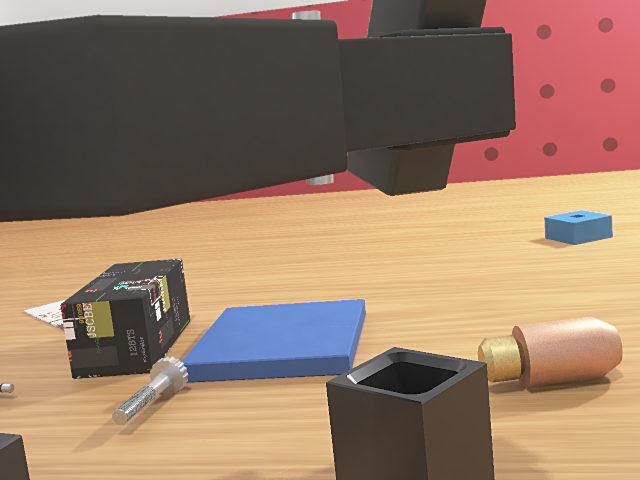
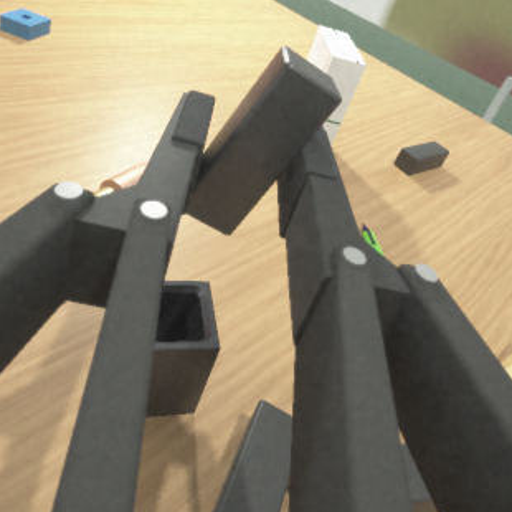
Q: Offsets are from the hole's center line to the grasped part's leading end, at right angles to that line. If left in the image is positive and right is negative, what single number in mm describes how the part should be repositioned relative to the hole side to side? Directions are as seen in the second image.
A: -1 mm
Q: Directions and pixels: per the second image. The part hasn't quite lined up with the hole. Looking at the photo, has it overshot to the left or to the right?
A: It has overshot to the left.
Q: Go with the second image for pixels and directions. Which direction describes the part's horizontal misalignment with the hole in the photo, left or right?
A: Left
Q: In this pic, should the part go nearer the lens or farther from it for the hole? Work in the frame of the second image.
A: Nearer
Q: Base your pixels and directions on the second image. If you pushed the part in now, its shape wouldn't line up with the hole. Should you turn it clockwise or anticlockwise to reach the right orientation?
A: Turn it anticlockwise.
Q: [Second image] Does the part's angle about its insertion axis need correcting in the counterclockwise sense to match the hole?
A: Yes.
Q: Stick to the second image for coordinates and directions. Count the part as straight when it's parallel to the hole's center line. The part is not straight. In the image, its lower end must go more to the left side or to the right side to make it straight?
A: right
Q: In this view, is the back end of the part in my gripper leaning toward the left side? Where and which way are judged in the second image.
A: No
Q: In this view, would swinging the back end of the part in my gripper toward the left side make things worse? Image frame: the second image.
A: No
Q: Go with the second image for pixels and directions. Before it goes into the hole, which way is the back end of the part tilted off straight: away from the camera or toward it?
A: The back end is tilted 6° away from the camera.
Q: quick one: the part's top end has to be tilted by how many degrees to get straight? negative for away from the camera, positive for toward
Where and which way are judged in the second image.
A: +6°
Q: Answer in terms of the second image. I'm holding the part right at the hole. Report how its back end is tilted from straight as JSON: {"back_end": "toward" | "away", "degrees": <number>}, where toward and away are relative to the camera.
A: {"back_end": "away", "degrees": 6}
